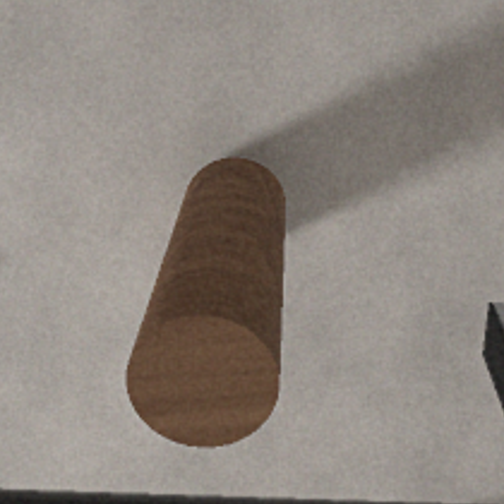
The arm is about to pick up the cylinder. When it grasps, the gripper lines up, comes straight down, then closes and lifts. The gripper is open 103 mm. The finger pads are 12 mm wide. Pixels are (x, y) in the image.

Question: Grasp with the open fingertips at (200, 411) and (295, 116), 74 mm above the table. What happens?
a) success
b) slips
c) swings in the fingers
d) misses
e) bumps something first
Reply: a
